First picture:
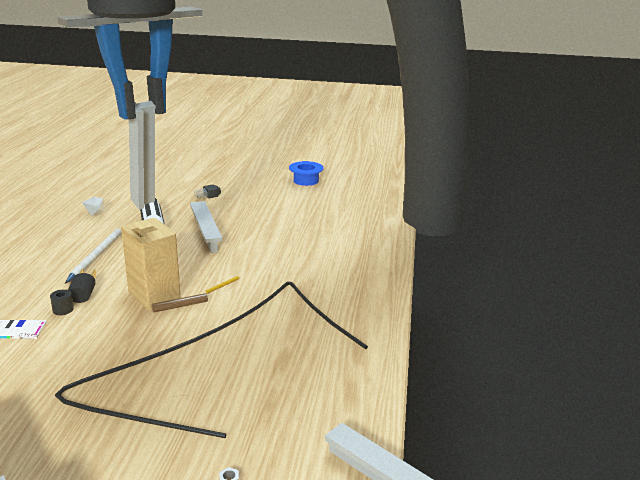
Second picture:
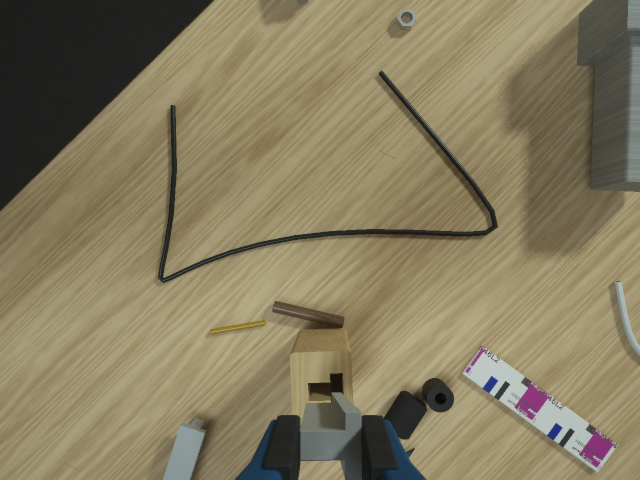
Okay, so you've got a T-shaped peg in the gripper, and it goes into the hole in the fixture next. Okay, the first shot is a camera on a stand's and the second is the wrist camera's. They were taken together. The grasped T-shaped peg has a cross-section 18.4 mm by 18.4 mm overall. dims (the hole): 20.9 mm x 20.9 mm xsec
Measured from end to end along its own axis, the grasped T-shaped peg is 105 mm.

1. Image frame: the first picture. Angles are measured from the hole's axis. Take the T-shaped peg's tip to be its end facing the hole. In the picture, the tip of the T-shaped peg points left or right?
left
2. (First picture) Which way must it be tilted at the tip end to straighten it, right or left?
right
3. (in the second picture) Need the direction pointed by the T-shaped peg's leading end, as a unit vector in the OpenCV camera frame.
[-0.02, 0.28, 0.96]
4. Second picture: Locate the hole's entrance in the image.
(325, 391)
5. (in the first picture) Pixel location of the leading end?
(143, 202)
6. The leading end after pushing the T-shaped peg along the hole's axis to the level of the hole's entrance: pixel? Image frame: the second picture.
(324, 392)
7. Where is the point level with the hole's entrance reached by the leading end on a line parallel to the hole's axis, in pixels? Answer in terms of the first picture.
(146, 230)
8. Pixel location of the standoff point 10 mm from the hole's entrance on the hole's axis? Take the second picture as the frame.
(325, 397)
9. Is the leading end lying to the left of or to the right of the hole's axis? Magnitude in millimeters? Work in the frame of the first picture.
0.7 mm right
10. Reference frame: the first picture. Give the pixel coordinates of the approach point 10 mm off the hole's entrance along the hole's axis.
(144, 221)
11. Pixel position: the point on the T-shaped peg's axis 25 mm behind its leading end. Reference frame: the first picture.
(143, 180)
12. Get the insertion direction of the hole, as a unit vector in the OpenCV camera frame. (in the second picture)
[0.02, 0.02, 1.00]
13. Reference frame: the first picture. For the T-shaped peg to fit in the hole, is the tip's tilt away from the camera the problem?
Yes
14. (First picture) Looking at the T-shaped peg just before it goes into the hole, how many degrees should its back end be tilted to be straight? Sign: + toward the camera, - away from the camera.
-15°
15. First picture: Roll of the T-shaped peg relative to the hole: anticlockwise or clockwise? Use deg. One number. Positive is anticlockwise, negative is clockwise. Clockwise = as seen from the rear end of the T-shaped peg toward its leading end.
-2
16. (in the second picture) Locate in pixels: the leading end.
(323, 410)
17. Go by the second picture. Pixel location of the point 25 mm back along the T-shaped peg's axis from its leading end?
(324, 416)
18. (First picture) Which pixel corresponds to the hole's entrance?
(145, 230)
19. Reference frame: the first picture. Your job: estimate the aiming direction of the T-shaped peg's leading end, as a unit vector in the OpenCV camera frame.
[-0.16, 0.76, 0.63]
